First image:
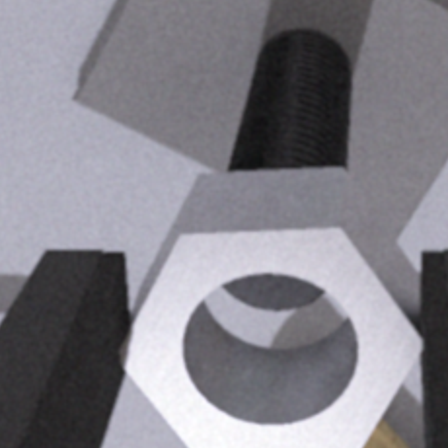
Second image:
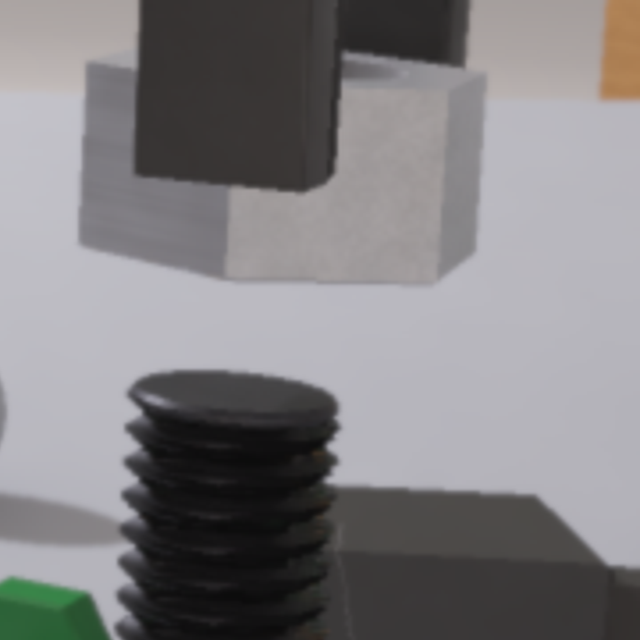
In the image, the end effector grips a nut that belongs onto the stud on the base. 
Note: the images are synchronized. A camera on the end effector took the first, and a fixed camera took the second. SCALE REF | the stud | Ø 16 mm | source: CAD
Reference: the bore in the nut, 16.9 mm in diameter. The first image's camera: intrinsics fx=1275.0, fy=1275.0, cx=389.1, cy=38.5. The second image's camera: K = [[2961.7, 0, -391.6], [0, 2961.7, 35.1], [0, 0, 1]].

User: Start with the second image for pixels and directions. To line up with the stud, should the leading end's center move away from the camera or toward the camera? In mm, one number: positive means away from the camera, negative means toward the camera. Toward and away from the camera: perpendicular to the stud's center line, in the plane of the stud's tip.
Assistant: +2.2
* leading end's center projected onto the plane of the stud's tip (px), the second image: (268, 399)
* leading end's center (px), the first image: (279, 279)
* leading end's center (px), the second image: (277, 251)
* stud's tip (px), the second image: (234, 390)
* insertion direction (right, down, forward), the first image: [-0.01, -0.33, 0.95]
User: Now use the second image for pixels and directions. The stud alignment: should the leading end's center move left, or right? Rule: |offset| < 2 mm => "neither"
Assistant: left
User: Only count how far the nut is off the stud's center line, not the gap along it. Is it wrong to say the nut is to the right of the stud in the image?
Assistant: No
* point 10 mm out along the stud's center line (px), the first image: (267, 300)
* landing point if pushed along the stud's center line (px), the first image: (287, 231)
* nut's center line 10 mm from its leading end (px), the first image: (273, 330)
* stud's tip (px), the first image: (274, 254)
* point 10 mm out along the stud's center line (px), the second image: (241, 256)
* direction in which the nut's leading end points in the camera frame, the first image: [-0.01, -0.33, 0.95]
